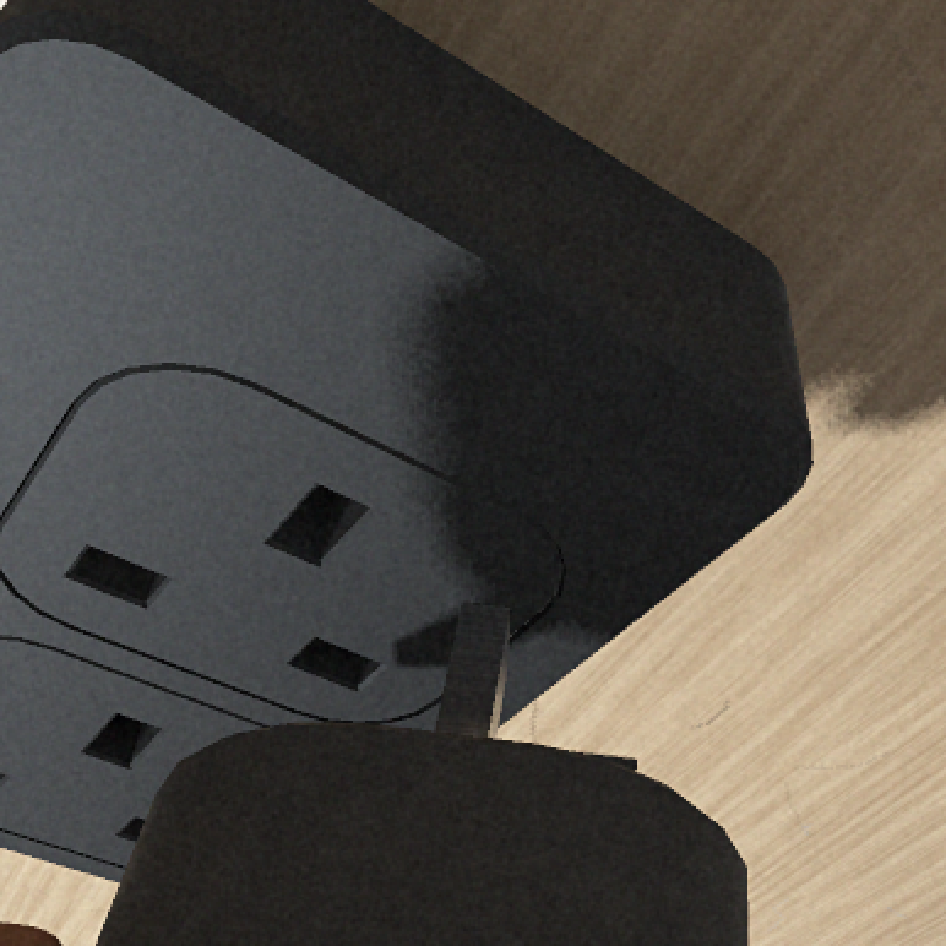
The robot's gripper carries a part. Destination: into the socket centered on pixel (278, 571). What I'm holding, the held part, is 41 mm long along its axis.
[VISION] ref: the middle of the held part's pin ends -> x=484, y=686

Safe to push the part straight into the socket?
No. Tilt the part's tail end 5° right and 2° away from the camera, pivoting on its leading end. Turn it 32° clockwise, as seen from its tail end. Shift the part 19.3 mm left and 3.7 mm toward the camera. Then push it straight in.
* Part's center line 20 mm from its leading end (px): x=444, y=906
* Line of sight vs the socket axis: 53°
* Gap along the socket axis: 6.4 mm
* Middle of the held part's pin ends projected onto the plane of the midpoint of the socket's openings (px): x=489, y=625
